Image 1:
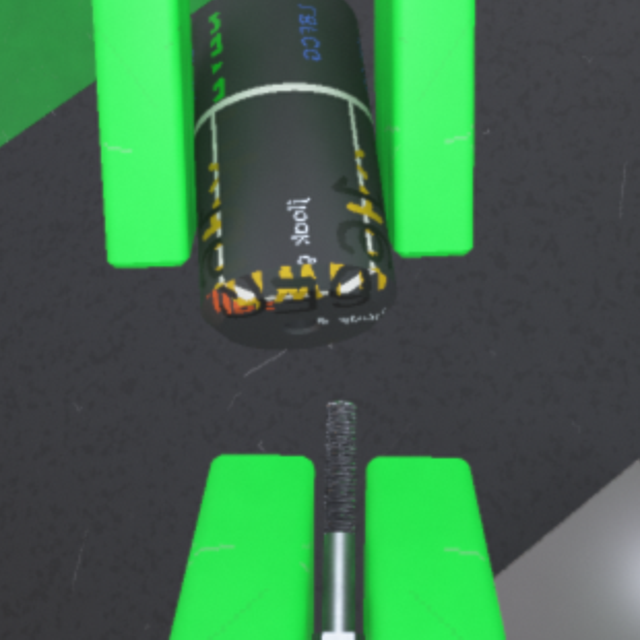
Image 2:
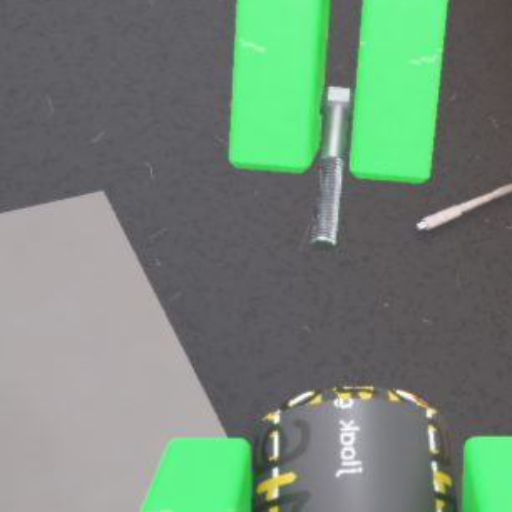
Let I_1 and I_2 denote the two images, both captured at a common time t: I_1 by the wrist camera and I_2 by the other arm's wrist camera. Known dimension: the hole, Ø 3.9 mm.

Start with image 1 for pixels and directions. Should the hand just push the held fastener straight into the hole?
No. Tilt the held fastener's rear end 6.9 deg to the right, pivoting on its leading end. Shift the held fastener 3 mm to the left and 17 mm away from the viewer. Then push it straight in.
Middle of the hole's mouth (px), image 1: (301, 326)
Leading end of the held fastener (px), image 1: (341, 405)
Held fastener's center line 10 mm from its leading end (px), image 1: (339, 512)
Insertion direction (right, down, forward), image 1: [-0.11, -0.86, 0.51]
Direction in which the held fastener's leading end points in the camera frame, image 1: [0.01, -0.86, 0.51]
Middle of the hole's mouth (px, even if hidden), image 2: (349, 420)
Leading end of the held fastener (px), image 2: (322, 245)
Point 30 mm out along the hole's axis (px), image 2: (340, 217)
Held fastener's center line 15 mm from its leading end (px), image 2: (334, 144)
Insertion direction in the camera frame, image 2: [0.05, 0.83, -0.56]
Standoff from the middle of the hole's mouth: 15 mm
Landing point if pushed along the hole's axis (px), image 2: (326, 366)
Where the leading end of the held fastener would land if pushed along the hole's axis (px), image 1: (325, 265)
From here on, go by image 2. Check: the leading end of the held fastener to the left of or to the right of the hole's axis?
Left
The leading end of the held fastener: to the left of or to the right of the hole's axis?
Left
